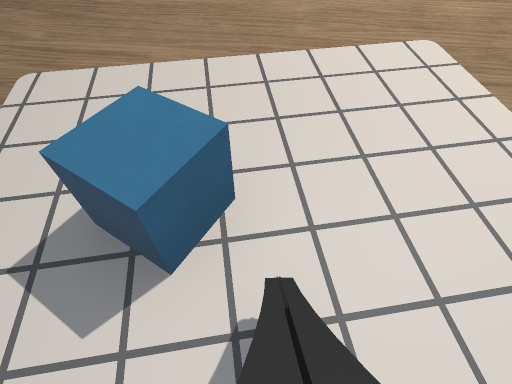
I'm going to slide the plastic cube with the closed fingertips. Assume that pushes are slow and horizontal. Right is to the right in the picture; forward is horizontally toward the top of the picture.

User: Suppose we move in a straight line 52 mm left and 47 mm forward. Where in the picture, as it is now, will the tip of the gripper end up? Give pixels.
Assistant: (177, 208)

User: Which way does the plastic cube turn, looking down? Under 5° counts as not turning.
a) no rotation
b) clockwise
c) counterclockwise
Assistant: a
